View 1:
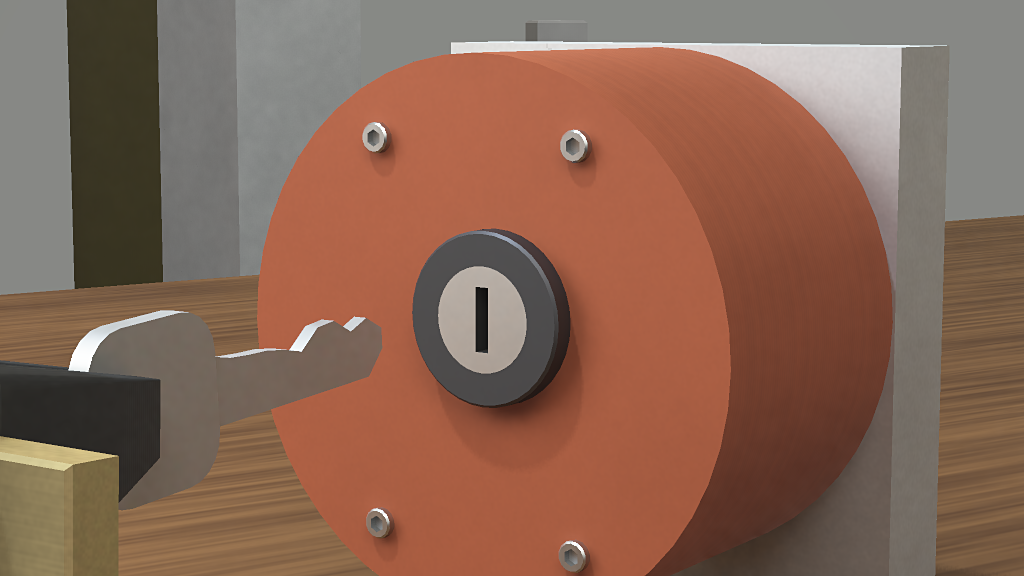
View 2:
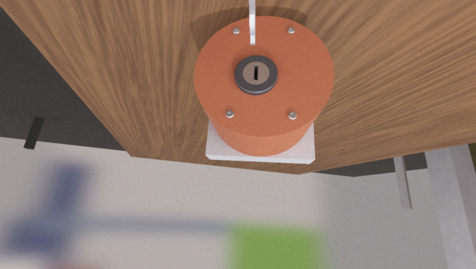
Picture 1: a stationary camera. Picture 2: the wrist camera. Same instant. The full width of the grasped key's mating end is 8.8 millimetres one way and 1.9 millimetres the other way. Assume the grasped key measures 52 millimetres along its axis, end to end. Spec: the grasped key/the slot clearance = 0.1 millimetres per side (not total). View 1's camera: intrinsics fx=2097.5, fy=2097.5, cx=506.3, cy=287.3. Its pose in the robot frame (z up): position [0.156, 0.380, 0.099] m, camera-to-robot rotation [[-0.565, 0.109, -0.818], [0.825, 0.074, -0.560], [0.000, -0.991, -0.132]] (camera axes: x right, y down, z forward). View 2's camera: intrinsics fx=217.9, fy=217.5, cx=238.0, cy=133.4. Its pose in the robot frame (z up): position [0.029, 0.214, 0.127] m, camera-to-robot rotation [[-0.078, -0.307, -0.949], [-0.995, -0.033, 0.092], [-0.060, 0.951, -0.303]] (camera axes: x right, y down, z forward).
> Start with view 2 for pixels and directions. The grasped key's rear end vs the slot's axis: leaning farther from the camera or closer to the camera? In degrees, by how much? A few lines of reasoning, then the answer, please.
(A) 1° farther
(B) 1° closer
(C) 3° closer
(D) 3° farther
Tip at (253, 42)
10 mm back along its center line: (252, 24)
If it were straight, that would be at (252, 25)
The difference has a component of 1.2 px farther from the camera
At about 1.96 px/mm, that's 1.2 / 1.96 = 0.6 mm
Its rear end leans asin(0.6 / 10) = 3° that way, so its tip points closer to the camera
Answer: D
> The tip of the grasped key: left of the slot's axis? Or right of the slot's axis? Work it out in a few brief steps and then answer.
Tip at (253, 42), slot at (256, 72)
Gap along the axis ≈ 25.2 mm
Pushed straight in, it lands at (253, 74)
Its miss has a component of 2.3 px left
Scale that way ≈ 1.79 px/mm
Offset = 2.3 / 1.79 = 1.3 mm
Answer: left
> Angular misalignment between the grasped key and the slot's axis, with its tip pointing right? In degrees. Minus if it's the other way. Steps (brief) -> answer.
Tip at (253, 42)
10 mm back along its center line: (252, 24)
If it were straight, that would be at (252, 25)
The difference has a component of 0.1 px left
At about 2.46 px/mm, that's 0.1 / 2.46 = 0.0 mm
Its rear end leans asin(0.0 / 10) = 0° that way
Answer: 0
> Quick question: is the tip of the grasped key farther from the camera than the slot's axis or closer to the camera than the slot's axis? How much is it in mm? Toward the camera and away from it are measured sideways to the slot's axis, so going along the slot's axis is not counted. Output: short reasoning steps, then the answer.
View 2: tip at (253, 42), slot at (256, 72)
View 1: tip at (375, 337), slot at (481, 320)
Let g be the gap along the axis, d the offset away from view 2's camera, and s the offset to the right in view 2
s ≈ -1.3 mm
In view 2 it looks 13.1 mm out along the axis: 0.55 g + 0.83 d + 0.01 s = 13.1
In view 1 it looks -0.7 mm across the axis (down is positive): 0.98 d - 0.2 s = -0.7
Solving: g = 25.3 mm, d = -1.0 mm
Answer: 1.0 mm closer
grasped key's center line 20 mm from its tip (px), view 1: (273, 368)
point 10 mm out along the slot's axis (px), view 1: (438, 329)
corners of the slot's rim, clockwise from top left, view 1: (475, 286), (488, 287), (488, 353), (475, 351)
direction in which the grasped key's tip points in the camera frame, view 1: [0.56, -0.17, 0.81]
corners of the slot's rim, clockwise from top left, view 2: (254, 66), (258, 66), (257, 80), (253, 80)
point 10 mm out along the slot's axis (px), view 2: (255, 61)
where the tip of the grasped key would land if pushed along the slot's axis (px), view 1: (489, 313)
